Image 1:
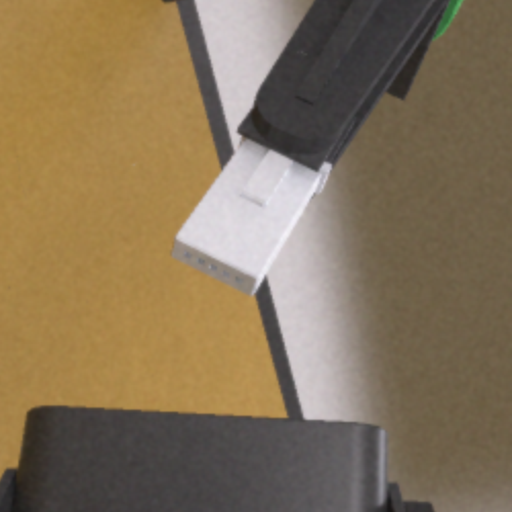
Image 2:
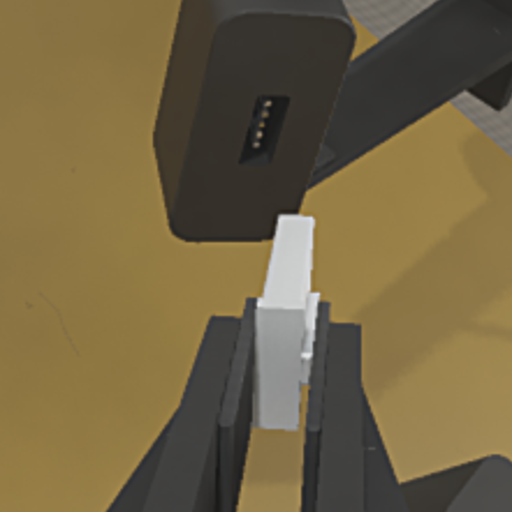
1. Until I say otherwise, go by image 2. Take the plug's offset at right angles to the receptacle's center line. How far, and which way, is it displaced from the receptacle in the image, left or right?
1.2 mm left

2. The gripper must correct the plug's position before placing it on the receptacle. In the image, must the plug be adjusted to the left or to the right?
To the right

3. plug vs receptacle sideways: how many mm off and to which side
1.2 mm, left

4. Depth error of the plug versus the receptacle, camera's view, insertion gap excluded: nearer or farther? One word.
farther

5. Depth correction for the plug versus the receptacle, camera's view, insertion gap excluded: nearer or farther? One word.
nearer

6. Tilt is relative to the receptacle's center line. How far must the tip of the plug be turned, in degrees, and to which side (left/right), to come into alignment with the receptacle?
11 degrees, left

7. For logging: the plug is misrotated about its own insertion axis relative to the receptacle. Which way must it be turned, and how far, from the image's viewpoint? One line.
clockwise 9 degrees

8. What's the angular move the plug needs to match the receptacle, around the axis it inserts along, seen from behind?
9 degrees clockwise

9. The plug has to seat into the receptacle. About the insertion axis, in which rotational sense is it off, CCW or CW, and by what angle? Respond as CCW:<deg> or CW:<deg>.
CCW:9

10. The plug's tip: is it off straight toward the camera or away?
Away, by 28°.

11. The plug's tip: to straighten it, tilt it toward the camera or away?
Toward, by 28°.
